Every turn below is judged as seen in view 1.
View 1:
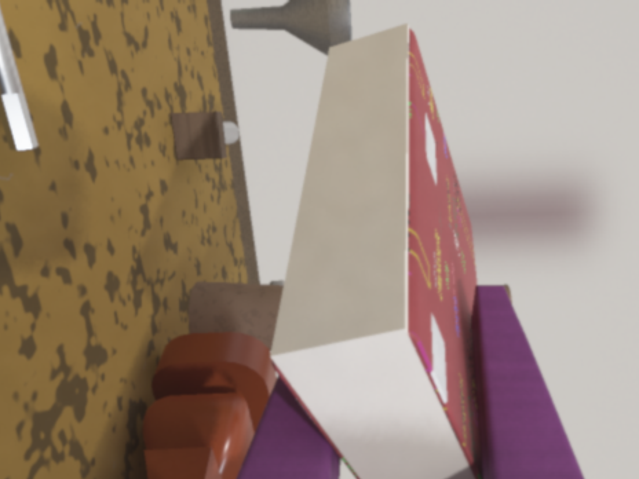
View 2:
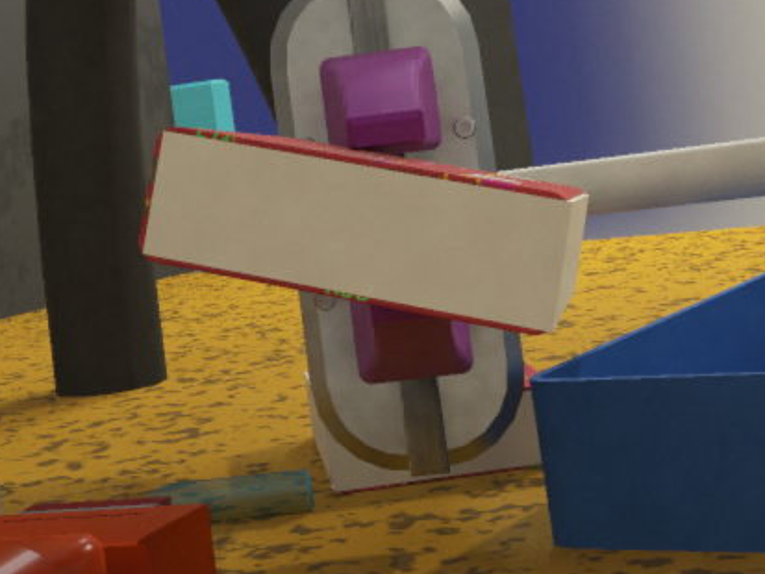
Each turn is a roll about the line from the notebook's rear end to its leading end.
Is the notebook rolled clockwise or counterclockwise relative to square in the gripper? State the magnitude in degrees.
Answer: 17 degrees counterclockwise
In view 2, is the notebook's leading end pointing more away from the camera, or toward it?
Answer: Toward
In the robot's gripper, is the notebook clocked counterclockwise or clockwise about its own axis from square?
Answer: Counterclockwise
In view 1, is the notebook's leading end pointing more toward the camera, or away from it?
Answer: Away
